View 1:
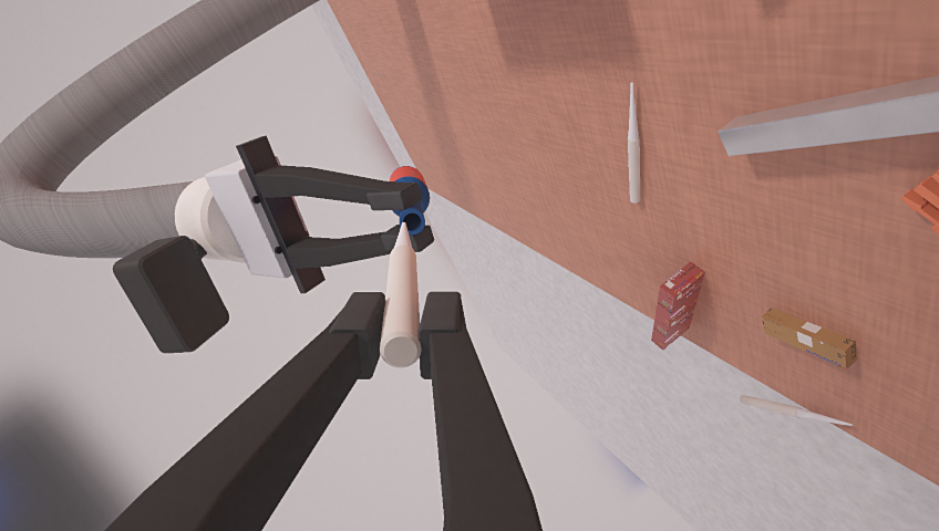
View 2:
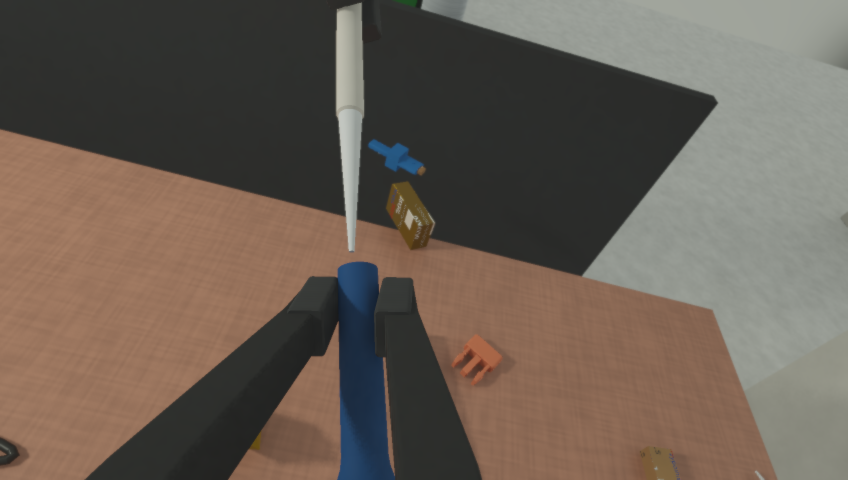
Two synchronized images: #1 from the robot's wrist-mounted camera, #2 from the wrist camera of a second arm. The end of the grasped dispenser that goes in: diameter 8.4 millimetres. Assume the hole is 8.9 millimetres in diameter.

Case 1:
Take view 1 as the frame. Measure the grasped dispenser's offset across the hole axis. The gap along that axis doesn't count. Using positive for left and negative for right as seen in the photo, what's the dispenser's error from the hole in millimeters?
+4 mm
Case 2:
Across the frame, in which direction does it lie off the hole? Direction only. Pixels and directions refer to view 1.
left
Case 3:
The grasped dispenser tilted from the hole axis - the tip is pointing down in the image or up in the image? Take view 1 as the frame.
Up
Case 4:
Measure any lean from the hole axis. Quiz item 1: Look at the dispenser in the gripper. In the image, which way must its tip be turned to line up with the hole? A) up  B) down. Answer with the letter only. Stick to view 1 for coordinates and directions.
B
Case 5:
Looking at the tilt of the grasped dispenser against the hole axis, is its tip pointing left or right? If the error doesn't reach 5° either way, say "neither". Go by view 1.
neither
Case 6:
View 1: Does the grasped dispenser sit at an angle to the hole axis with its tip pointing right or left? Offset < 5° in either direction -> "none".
none
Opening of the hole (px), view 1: [412, 222]
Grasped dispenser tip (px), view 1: [404, 223]
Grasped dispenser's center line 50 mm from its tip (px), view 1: [403, 254]
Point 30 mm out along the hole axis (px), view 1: [414, 236]
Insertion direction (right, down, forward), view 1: [-0.13, -0.29, 0.95]
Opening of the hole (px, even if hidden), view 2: [357, 269]
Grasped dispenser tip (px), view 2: [351, 251]
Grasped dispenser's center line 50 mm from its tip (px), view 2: [350, 123]
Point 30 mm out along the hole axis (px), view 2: [354, 189]
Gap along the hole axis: 5 mm
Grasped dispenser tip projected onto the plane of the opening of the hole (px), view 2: [352, 265]
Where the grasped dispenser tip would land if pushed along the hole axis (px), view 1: [403, 221]
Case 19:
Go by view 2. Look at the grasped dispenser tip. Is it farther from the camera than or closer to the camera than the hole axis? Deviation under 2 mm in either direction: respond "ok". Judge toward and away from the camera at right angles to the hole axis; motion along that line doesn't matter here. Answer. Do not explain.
Closer
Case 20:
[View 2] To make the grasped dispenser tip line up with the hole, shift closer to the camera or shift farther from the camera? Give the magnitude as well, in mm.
Farther, 4 mm
